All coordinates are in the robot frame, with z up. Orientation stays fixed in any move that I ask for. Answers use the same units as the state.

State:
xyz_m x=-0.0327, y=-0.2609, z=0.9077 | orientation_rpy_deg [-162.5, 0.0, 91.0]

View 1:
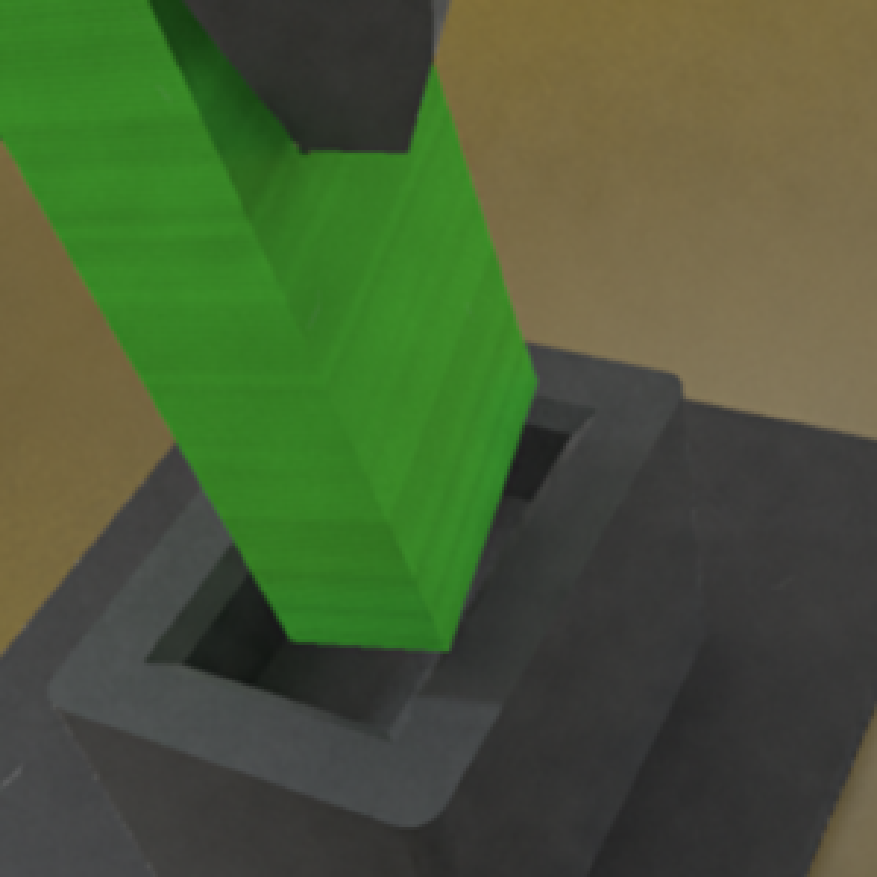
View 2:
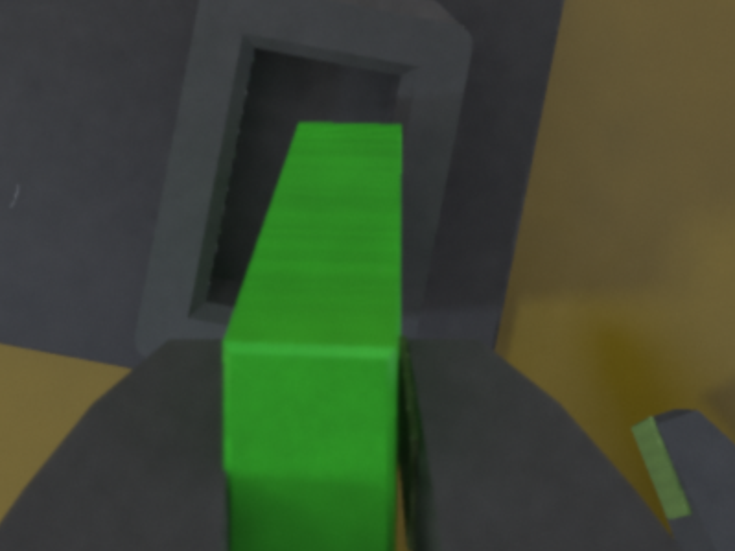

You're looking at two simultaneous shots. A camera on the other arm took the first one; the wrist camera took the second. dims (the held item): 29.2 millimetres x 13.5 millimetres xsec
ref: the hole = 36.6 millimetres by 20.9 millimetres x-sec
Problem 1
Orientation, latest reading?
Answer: [-162.5, 0.0, 91.0]
